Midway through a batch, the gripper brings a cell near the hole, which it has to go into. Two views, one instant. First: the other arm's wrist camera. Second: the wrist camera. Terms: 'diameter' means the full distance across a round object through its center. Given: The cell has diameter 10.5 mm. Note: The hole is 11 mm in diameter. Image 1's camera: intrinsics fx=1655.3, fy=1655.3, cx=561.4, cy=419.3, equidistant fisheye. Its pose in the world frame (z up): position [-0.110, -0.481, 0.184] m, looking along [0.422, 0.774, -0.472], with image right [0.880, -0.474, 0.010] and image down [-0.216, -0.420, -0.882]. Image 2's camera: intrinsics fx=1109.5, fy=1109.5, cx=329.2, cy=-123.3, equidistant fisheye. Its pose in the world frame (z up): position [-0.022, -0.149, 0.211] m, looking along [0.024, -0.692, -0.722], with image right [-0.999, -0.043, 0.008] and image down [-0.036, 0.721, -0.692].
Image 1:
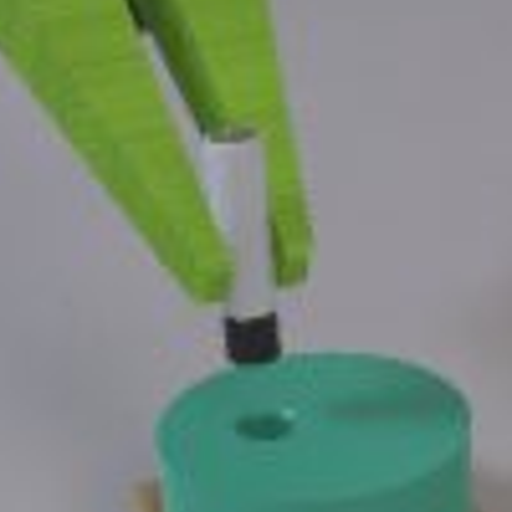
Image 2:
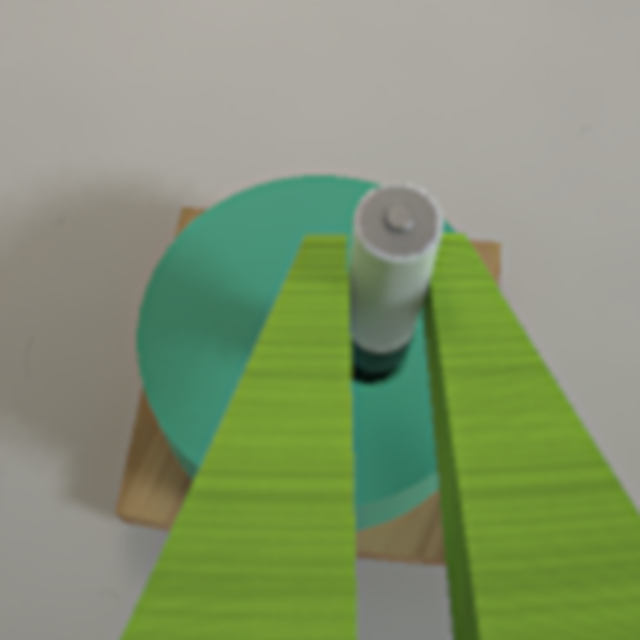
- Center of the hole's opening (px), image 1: x=267, y=423
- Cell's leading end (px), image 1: x=254, y=355
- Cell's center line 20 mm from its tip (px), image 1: x=244, y=258
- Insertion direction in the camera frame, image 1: [-0.01, 0.88, 0.47]
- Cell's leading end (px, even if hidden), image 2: x=376, y=340
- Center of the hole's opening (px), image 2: x=368, y=351
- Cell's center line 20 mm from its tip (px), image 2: x=385, y=294
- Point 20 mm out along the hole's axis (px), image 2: x=373, y=307
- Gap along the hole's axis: 0.013 m
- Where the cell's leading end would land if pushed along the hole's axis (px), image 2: x=372, y=367
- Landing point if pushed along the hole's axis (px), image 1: x=259, y=418

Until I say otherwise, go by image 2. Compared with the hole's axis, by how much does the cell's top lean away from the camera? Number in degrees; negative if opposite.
-1

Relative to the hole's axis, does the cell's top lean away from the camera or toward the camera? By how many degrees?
Toward, 1°

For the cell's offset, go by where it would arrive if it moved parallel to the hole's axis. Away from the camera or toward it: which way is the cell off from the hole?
toward

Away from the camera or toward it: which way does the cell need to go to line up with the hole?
away
